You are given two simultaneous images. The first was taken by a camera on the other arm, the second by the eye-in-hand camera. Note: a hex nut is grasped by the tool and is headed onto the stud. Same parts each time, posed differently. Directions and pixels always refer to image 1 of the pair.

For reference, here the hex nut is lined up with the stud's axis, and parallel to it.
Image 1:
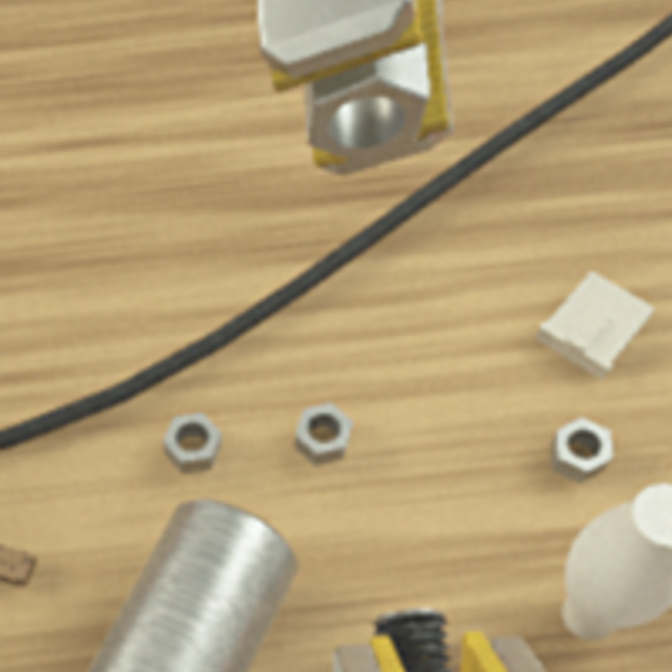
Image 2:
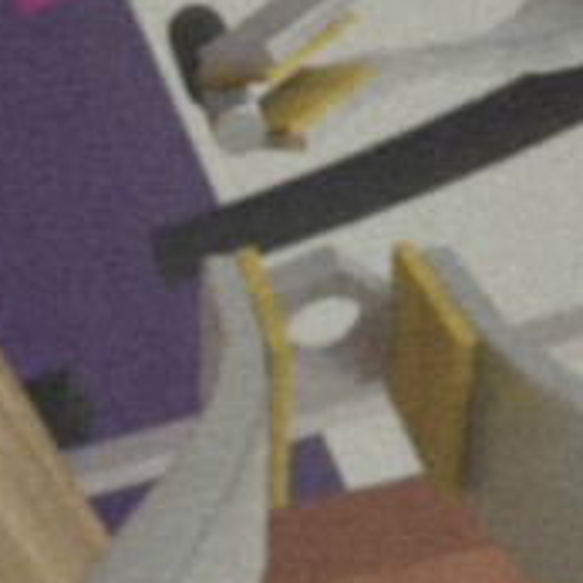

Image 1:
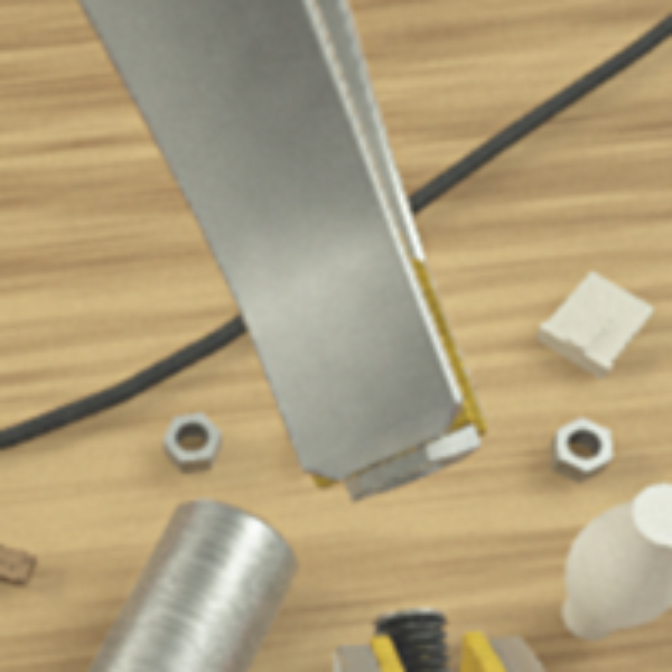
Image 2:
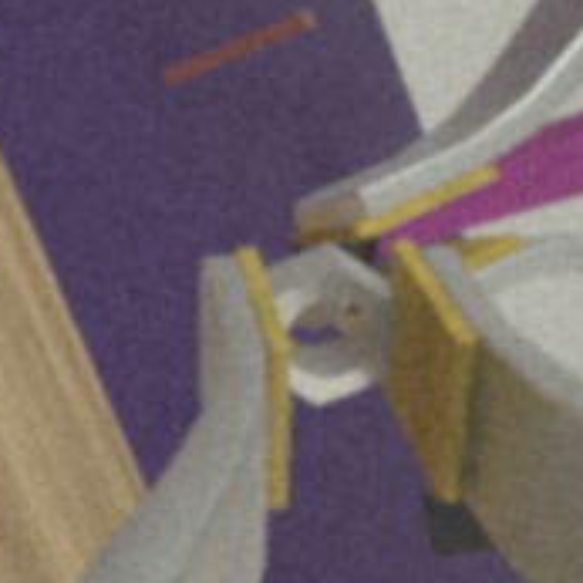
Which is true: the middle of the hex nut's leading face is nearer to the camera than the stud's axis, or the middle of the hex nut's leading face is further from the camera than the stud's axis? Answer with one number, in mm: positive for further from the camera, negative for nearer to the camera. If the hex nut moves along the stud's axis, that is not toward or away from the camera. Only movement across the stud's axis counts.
-2.2
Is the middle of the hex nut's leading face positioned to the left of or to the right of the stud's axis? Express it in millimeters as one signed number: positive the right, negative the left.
1.9
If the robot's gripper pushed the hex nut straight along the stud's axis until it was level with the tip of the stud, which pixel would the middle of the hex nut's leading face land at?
(427, 610)

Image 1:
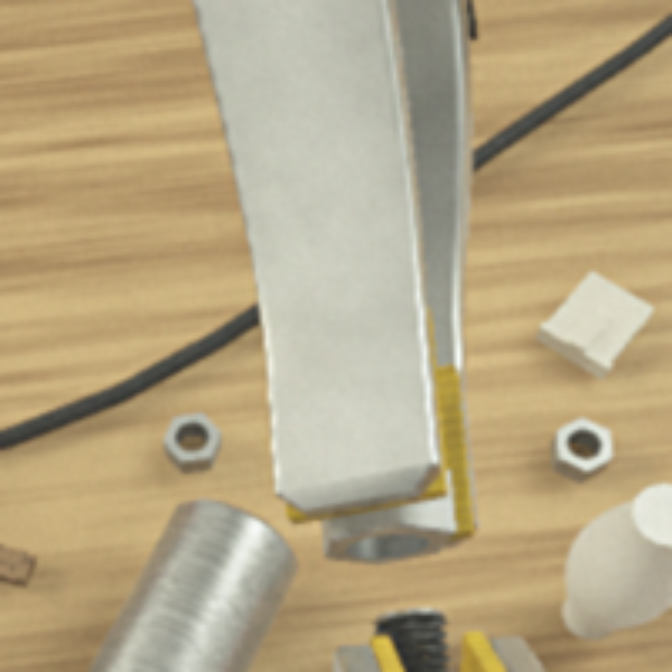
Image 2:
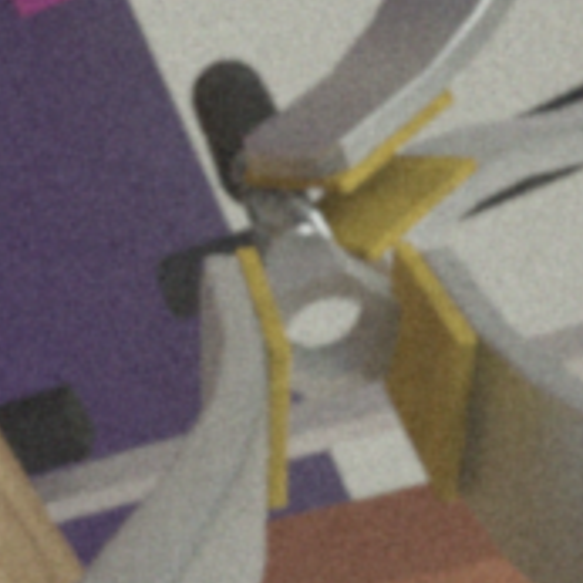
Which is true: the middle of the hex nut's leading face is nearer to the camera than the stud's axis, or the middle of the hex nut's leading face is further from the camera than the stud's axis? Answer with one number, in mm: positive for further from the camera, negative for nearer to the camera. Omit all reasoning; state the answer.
0.3
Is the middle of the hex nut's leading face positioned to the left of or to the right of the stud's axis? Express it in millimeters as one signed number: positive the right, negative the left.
-1.6
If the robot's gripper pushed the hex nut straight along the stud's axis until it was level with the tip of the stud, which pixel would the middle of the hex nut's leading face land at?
(393, 618)

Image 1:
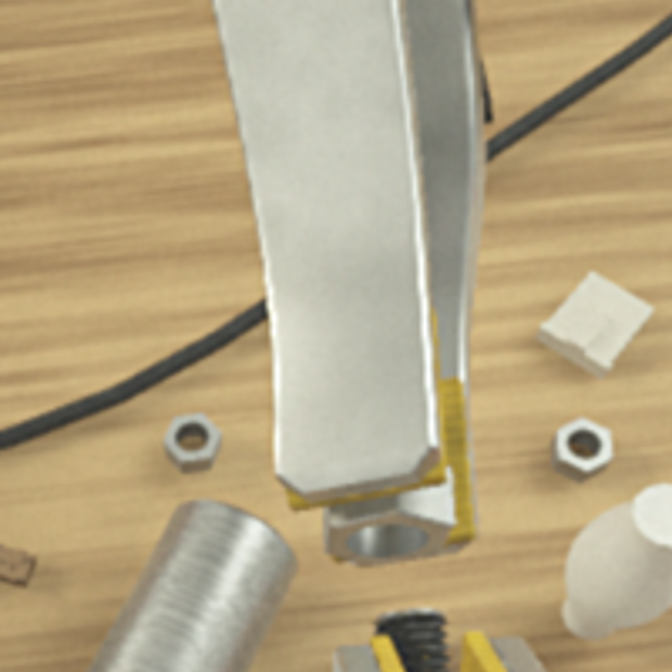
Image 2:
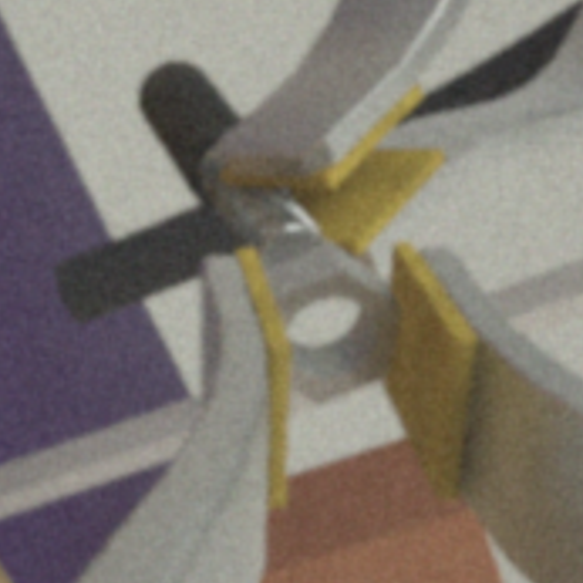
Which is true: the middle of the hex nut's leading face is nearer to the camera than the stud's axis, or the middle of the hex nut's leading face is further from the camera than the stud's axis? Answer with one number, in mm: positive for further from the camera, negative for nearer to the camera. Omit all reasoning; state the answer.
0.5
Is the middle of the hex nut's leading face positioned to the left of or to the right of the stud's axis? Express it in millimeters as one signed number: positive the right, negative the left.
-1.6
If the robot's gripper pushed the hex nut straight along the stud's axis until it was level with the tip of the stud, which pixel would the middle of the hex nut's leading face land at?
(393, 619)

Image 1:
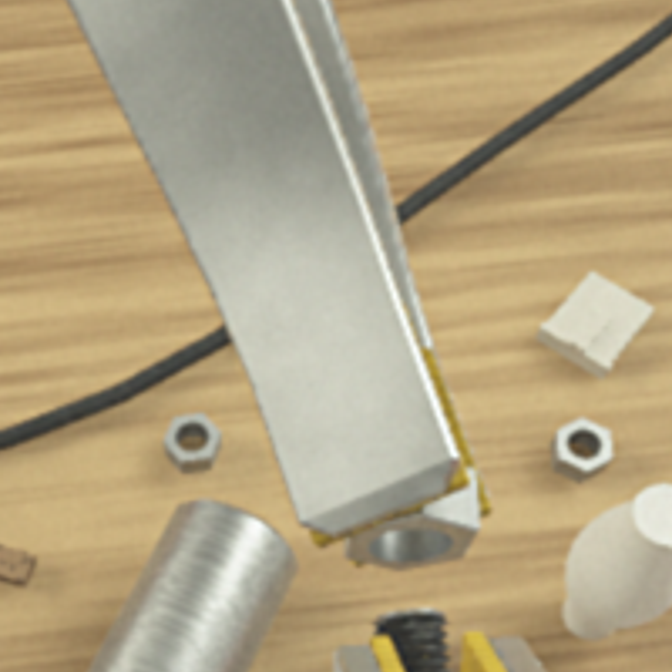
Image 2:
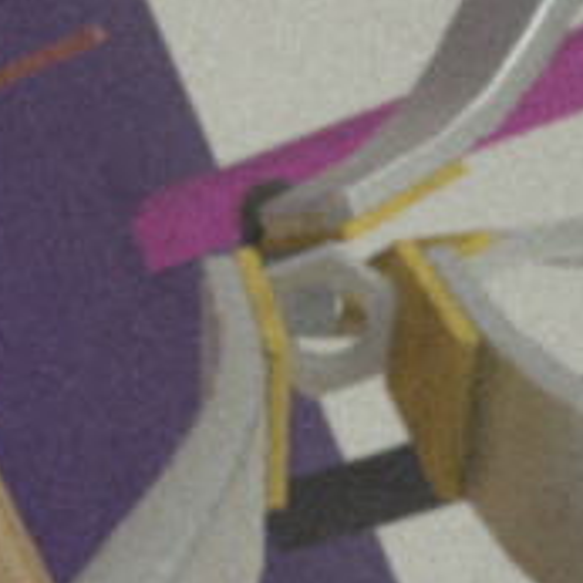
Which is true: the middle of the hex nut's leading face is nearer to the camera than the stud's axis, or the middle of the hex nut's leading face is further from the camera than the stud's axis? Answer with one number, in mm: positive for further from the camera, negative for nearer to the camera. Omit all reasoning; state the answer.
-1.6
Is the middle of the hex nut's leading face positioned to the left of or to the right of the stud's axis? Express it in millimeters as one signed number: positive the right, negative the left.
0.7
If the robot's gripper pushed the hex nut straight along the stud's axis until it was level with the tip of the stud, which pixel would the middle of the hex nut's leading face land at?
(416, 612)
